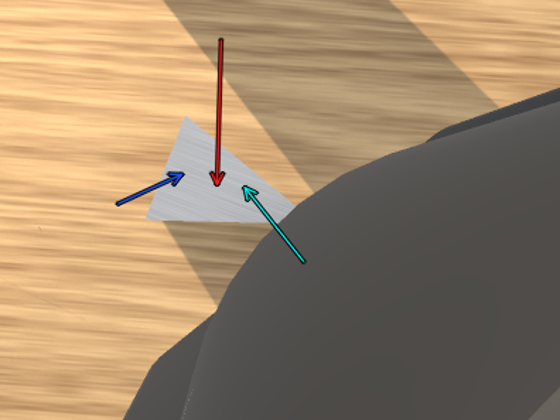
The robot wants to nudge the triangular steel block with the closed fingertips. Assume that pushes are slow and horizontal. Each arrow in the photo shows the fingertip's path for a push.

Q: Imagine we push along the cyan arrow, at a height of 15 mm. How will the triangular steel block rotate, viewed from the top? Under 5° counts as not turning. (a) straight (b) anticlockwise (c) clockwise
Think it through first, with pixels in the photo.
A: The push goes from [303, 261] to [244, 187].
In the photo, it goes mostly up.
The center of mass is at [217, 187].
The push's line passes right of the center of mass.
Pushing up, right of the center of mass, turns it counterclockwise.
Answer: b
